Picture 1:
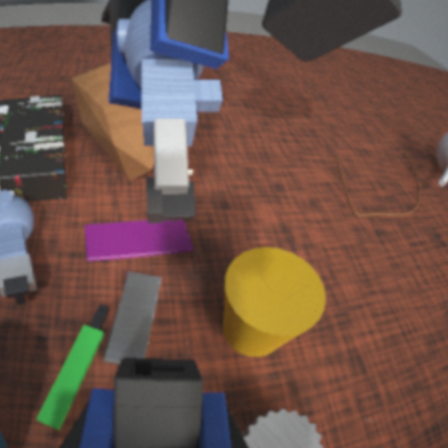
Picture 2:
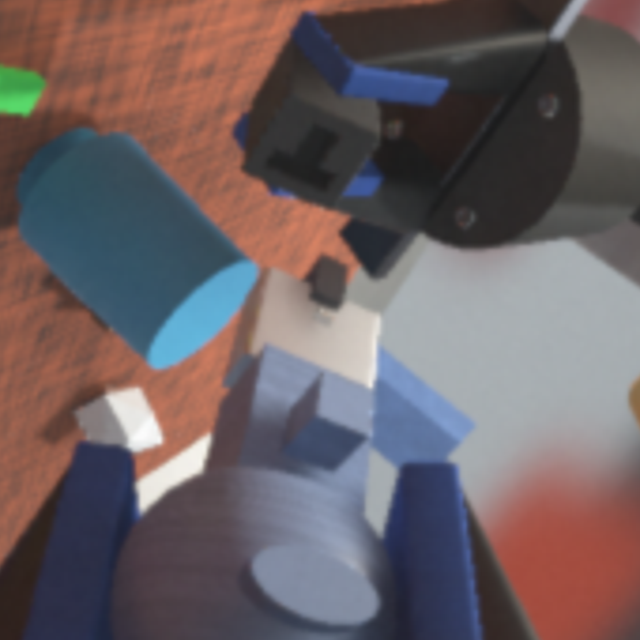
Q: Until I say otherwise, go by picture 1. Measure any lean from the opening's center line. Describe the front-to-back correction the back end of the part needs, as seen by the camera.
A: Leaning toward the camera
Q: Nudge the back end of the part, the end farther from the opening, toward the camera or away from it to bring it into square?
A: Toward the camera
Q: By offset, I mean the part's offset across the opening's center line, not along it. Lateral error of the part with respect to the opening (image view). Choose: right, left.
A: Right
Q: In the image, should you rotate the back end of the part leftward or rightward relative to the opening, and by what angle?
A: Rightward, 2°
